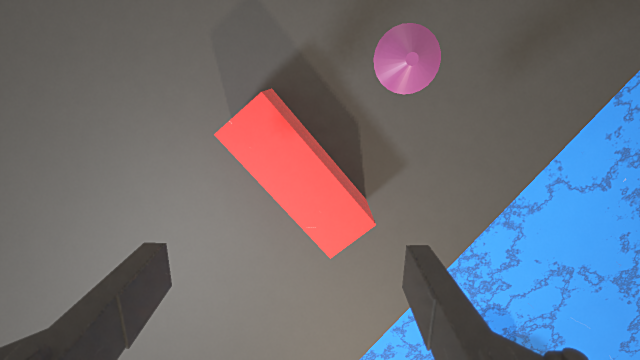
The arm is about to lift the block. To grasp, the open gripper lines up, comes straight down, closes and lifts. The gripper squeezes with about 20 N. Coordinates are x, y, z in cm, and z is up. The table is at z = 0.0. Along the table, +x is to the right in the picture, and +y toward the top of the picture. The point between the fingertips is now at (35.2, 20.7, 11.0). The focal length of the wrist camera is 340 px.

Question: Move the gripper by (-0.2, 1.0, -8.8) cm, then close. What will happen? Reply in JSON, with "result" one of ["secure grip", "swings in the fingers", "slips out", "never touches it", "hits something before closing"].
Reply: {"result": "secure grip"}
